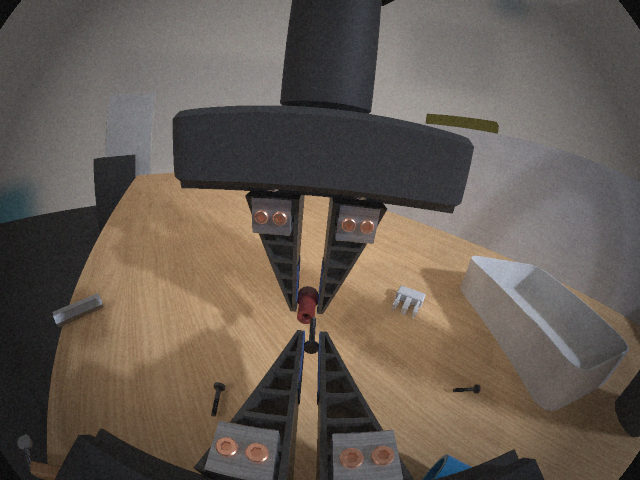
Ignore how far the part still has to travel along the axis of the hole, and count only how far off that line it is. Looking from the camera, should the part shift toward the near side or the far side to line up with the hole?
Far side

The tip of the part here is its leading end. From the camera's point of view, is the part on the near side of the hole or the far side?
The near side.

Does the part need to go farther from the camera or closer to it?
Farther from the camera, by 2.1 mm.

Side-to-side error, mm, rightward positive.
4.1 mm

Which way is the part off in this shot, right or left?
It's off to the right.
